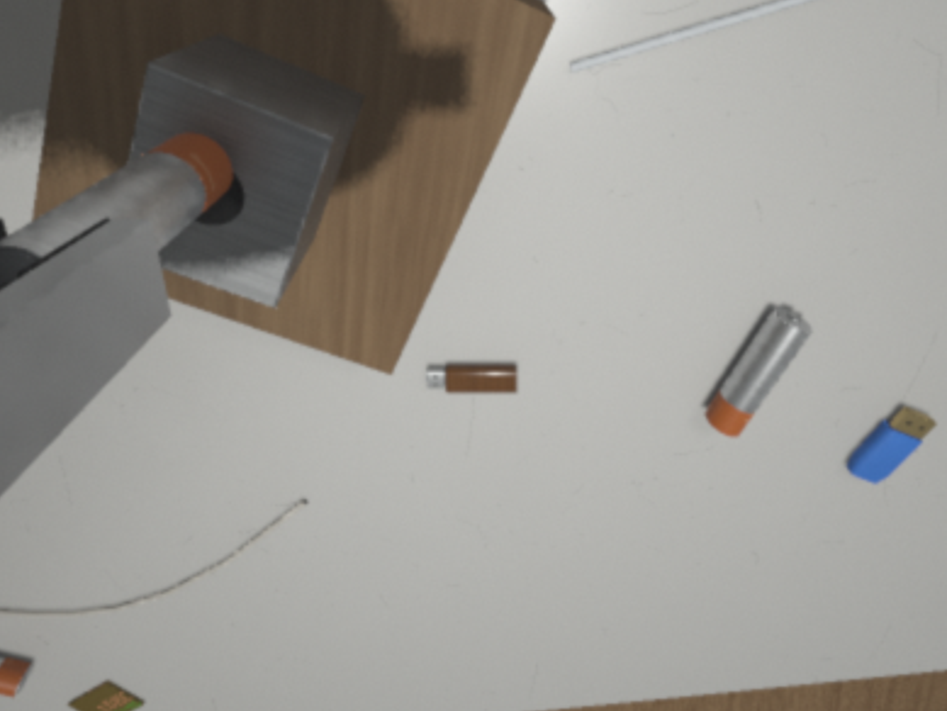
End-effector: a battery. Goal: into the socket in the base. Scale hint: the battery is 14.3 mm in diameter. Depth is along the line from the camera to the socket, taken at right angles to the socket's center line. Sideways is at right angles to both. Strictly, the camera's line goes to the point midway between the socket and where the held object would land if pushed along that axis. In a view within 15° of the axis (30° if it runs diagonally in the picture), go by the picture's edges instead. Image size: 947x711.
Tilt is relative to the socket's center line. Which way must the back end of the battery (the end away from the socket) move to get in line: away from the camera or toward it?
Toward it

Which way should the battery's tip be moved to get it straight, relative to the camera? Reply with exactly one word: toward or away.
away

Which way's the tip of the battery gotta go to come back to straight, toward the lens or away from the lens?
Away

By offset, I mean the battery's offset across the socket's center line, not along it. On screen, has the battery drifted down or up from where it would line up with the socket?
Up

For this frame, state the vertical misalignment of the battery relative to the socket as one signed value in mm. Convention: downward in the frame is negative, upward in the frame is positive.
+5 mm
